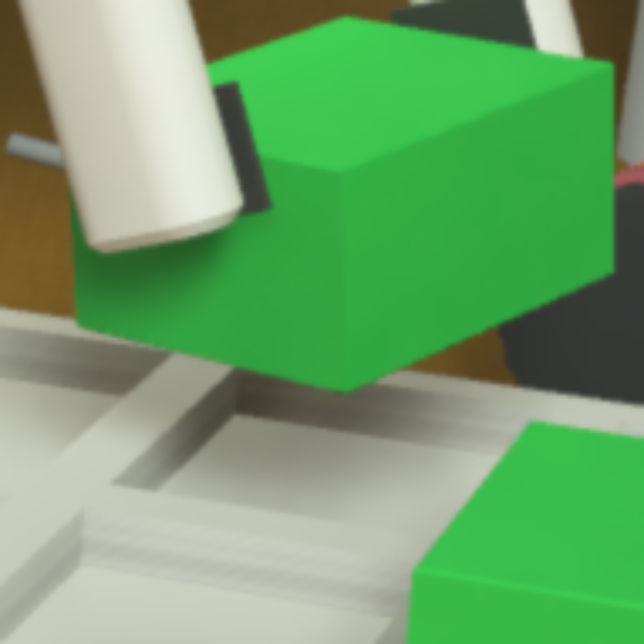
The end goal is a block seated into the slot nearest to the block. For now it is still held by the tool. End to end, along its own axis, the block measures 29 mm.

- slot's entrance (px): (339, 446)
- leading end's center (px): (348, 301)
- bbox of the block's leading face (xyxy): [76, 218, 613, 396]
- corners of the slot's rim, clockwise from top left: (108, 484), (239, 362), (554, 410), (453, 541)
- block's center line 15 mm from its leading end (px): (345, 190)
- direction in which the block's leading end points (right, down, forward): [0.04, 0.93, 0.37]
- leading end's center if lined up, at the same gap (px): (352, 285)
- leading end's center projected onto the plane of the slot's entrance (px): (335, 464)
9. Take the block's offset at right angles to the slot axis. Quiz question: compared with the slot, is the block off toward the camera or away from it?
Toward it
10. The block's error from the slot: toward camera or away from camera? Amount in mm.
Toward camera, 7.6 mm.
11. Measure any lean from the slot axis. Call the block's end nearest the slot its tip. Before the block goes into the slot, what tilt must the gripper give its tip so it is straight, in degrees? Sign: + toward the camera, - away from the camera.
+2.2°
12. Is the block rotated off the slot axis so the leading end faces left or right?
right
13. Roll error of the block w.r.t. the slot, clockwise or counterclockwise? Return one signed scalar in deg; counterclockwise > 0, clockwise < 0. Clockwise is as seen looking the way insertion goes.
-22.9
